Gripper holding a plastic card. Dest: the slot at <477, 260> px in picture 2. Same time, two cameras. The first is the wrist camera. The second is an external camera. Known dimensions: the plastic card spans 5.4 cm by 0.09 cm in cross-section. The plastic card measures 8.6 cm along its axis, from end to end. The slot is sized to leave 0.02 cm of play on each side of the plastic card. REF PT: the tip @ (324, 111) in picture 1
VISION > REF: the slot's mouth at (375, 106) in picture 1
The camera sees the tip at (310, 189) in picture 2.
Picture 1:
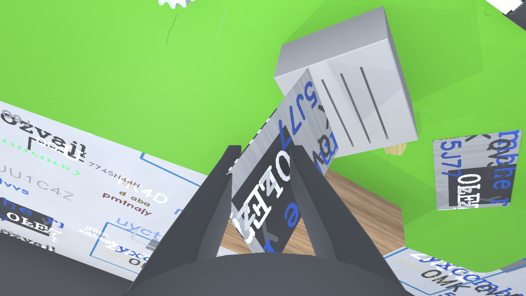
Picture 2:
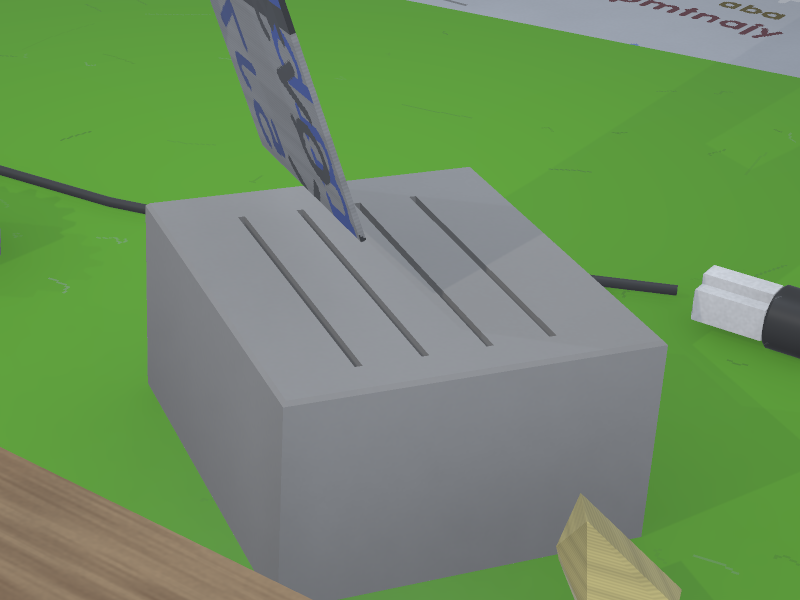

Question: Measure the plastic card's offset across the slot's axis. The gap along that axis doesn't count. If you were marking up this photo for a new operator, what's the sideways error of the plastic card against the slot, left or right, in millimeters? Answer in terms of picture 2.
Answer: Left, 27.9 mm
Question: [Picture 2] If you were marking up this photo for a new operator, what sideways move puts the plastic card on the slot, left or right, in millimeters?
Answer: Right, 27.9 mm
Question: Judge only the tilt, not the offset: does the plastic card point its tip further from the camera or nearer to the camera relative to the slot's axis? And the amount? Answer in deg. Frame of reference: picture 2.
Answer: further, 1 degree
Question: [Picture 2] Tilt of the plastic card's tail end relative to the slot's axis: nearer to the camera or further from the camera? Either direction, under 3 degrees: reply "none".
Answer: none
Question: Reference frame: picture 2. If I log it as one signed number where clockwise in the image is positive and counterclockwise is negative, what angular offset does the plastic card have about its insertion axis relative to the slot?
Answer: 2°
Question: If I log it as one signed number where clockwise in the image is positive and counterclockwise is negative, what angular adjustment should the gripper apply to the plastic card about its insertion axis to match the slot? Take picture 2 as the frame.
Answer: -2°
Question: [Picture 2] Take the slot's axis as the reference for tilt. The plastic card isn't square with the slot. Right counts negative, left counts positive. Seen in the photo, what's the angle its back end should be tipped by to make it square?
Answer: -20°
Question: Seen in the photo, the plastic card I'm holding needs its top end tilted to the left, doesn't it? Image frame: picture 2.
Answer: No
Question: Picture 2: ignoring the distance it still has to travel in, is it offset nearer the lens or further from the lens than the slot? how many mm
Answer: further from the lens, 2.5 mm
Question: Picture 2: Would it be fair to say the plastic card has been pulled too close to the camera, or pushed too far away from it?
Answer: pushed
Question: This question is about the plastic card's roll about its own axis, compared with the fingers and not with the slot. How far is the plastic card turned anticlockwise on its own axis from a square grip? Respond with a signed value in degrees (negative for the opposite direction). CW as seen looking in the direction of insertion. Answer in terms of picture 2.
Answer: 27
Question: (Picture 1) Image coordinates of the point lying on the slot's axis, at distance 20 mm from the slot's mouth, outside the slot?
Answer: (377, 130)
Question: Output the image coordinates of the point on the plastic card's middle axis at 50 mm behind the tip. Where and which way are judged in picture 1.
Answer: (282, 176)
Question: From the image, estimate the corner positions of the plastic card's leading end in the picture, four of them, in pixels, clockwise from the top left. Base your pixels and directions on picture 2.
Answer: (264, 148), (269, 146), (363, 237), (358, 240)
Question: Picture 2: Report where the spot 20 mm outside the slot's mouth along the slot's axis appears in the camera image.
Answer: (486, 147)
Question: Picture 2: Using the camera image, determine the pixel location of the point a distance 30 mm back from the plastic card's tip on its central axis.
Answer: (250, 19)
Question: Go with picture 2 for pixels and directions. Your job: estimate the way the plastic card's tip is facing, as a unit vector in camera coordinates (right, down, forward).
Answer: [0.29, 0.85, 0.45]
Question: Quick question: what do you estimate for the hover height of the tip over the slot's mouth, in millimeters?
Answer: 9.9 mm
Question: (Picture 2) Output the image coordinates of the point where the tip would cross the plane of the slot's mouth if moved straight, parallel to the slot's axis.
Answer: (308, 244)
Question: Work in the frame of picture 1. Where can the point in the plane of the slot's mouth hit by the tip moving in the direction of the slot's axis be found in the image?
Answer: (325, 100)
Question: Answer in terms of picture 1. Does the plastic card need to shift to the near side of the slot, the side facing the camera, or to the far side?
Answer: far
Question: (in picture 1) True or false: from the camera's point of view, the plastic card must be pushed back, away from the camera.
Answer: True
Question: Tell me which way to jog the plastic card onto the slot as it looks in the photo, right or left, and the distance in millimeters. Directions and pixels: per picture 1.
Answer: Right, 27.5 millimeters
